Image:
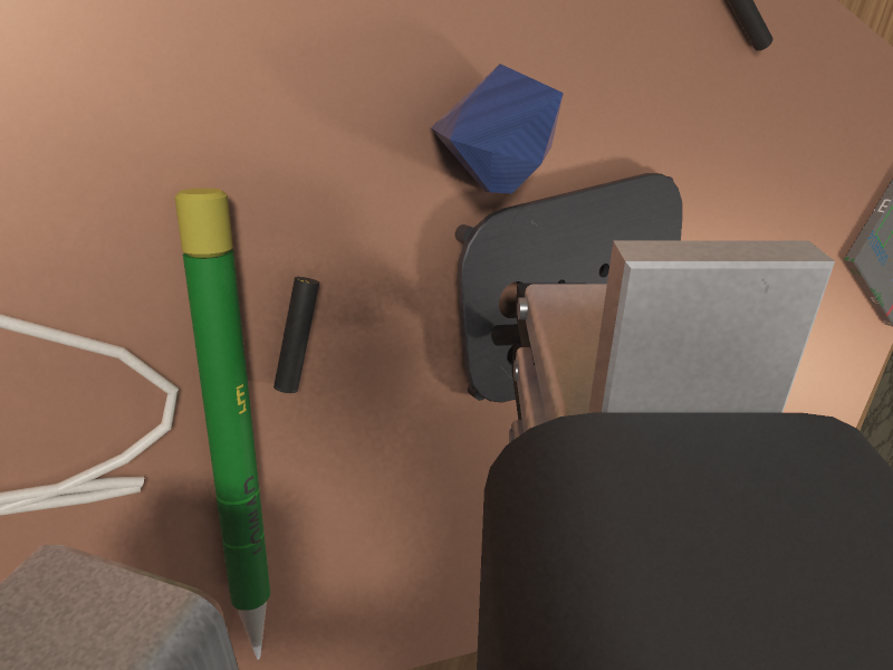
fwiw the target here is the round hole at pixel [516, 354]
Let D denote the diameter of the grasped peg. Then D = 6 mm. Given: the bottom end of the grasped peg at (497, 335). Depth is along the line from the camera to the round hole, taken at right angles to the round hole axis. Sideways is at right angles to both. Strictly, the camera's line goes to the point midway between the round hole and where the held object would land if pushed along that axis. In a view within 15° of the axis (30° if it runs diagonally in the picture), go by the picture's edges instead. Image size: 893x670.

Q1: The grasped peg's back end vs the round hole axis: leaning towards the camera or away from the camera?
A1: Away
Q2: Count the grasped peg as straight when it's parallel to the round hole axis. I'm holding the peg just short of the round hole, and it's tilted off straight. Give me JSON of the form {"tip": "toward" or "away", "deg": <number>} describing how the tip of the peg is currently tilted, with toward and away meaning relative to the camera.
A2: {"tip": "toward", "deg": 6}
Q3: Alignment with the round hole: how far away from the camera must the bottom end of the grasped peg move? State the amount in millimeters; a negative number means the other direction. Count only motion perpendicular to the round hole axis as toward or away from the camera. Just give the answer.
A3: 12.7
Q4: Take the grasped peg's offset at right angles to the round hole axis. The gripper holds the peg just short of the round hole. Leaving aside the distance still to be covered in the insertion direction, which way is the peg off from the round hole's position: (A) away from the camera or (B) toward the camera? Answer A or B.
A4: B
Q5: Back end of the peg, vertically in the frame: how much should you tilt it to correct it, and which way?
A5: 24°, down
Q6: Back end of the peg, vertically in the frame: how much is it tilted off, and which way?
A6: 24°, up
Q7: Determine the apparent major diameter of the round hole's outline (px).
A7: 22 px
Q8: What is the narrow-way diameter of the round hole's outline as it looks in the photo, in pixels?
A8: 16 px
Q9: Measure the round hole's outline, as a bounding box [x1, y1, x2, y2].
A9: [507, 344, 525, 364]
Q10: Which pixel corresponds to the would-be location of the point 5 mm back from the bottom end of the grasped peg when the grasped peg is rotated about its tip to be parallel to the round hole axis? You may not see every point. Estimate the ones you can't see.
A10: (508, 341)
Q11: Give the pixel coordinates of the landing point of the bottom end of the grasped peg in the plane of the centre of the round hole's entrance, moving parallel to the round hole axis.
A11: (492, 332)
